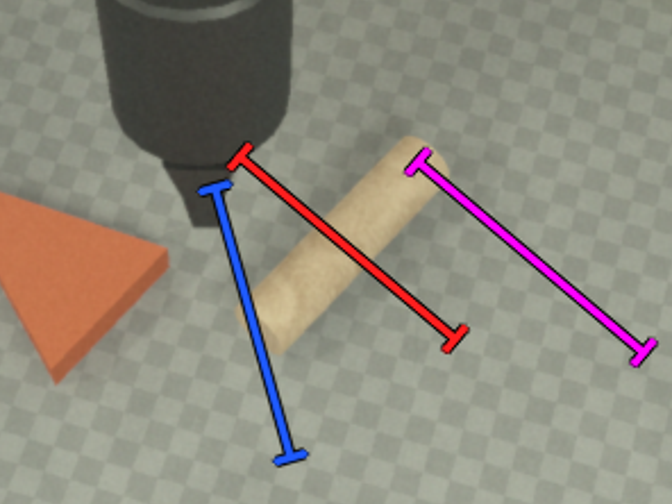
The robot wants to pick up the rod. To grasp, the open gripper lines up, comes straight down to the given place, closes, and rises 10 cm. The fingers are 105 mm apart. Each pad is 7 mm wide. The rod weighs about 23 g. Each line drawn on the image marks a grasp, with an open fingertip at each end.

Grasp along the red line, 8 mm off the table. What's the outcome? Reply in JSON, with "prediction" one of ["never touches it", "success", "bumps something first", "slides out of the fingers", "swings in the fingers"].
{"prediction": "success"}
